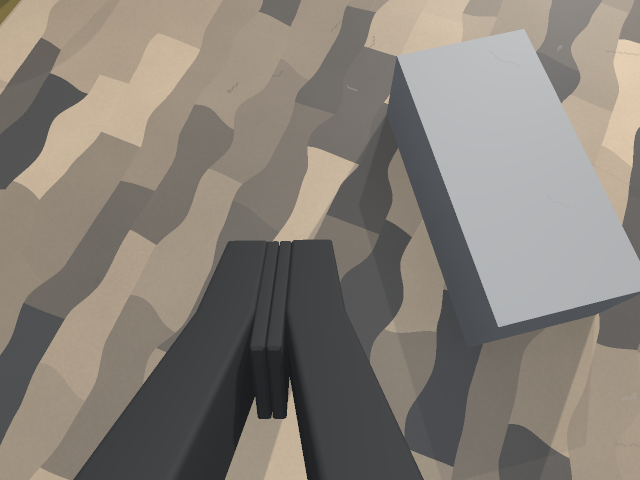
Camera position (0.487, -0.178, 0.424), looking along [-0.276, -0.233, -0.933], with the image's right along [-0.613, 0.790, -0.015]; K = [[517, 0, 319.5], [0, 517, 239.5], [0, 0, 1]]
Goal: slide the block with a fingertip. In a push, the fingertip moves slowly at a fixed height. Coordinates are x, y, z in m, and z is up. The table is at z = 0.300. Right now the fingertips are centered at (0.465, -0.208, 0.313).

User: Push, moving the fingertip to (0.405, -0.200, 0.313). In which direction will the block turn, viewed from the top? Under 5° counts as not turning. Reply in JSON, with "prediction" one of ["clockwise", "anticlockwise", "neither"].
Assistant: {"prediction": "clockwise"}

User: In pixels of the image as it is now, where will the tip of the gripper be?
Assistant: (455, 111)
